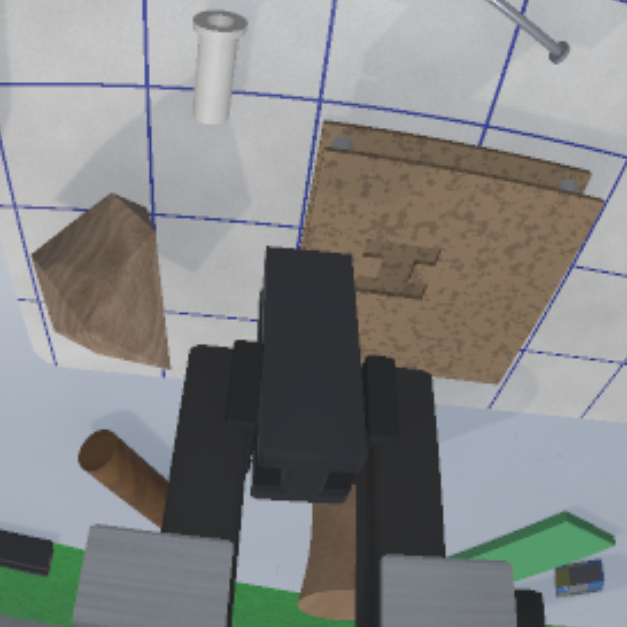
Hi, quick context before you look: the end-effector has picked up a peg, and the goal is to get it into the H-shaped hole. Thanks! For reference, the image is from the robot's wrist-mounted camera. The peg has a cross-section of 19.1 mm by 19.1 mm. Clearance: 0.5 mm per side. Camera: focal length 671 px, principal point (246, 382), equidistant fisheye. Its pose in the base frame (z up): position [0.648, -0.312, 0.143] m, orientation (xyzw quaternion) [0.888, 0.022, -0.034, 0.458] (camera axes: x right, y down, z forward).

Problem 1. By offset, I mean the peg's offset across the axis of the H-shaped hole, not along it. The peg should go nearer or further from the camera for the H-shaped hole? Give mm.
Further, 18 mm.
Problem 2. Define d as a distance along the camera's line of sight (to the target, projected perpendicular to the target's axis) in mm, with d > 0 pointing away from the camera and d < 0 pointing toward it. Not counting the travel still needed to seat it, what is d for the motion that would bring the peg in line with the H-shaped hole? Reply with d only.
18
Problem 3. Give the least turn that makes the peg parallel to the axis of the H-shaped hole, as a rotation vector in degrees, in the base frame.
[0, -2, 0]
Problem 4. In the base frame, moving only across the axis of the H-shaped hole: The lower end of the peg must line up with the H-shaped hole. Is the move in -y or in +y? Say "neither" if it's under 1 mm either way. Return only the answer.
-y
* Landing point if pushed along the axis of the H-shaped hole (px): (305, 222)
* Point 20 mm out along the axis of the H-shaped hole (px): (401, 327)
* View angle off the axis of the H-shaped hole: 45 degrees
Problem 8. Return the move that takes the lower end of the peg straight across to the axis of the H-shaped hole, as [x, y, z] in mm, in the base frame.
[25.7, -14.6, 0.0]
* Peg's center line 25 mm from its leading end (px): (304, 362)
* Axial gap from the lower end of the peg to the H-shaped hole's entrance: 19 mm
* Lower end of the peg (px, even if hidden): (303, 276)
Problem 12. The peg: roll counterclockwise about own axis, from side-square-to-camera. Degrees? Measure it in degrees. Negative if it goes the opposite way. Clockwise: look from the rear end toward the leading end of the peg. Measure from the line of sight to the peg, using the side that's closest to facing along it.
-9
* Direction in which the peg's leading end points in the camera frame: [0.04, -0.82, 0.57]
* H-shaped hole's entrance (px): (396, 270)
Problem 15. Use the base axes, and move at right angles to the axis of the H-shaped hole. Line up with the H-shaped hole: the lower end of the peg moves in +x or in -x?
+x
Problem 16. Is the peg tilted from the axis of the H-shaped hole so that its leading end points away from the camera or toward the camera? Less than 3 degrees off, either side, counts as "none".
none
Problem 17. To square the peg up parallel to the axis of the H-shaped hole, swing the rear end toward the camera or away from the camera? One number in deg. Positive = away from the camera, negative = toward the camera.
-1
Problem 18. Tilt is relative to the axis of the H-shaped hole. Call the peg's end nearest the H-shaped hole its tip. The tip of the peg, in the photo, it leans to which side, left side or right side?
left
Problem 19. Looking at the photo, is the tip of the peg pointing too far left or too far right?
It's pointing too far left.
